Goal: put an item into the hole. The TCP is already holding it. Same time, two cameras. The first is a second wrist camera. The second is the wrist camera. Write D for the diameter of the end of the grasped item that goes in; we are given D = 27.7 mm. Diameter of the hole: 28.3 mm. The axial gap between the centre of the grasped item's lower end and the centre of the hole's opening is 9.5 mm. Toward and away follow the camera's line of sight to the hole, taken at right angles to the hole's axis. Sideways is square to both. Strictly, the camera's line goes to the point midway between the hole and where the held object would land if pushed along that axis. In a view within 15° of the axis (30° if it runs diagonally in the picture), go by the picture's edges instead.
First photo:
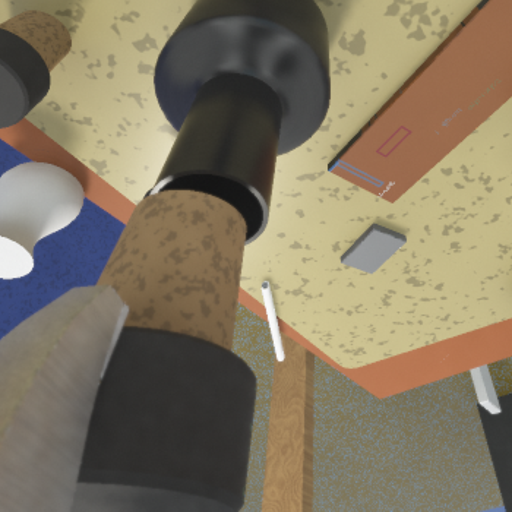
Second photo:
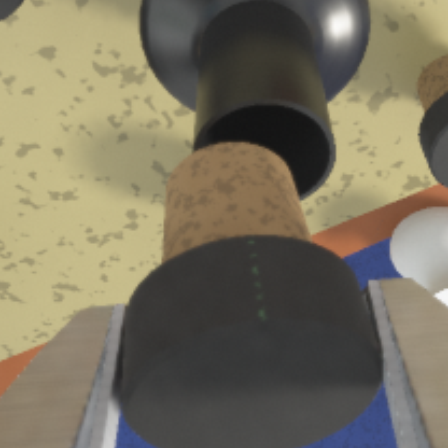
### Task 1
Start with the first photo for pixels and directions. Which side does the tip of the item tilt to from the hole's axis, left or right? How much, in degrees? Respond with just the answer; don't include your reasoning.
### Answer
1° left
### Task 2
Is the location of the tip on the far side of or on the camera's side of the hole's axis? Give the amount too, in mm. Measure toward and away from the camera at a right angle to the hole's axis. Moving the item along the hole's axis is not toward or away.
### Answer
7 mm to the camera's side
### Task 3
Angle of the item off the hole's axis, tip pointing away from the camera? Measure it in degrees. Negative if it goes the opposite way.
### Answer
-5
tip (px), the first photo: [190, 225]
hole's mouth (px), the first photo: [208, 213]
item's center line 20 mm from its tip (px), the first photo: [161, 319]
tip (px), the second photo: [230, 191]
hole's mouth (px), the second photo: [264, 158]
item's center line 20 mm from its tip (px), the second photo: [240, 269]
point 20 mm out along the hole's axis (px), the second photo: [269, 226]
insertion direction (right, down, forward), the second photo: [-0.06, -0.64, 0.77]
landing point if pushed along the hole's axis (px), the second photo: [230, 161]
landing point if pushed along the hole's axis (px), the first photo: [200, 193]
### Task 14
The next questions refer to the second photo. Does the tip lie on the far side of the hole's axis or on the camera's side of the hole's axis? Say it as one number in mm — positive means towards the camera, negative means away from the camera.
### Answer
0
